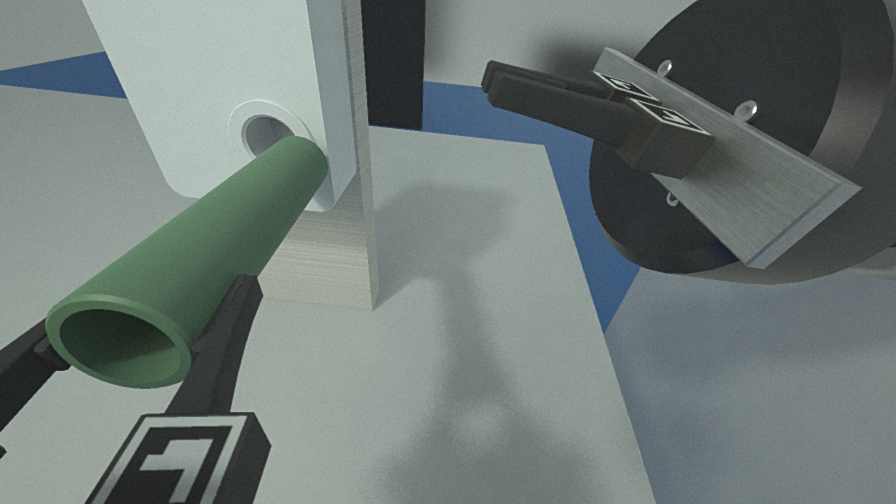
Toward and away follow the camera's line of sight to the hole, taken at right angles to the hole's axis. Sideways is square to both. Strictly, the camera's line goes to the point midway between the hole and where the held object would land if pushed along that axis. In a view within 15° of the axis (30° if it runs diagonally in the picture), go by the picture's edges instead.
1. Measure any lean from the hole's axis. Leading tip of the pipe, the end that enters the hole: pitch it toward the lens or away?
Toward the lens
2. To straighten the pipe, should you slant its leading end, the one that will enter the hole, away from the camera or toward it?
toward
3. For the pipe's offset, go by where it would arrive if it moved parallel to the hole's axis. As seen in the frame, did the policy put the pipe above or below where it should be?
Below
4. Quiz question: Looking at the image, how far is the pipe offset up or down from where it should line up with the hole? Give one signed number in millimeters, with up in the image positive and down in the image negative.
-13.6 mm
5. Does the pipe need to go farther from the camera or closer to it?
Farther from the camera, by 10.0 mm.
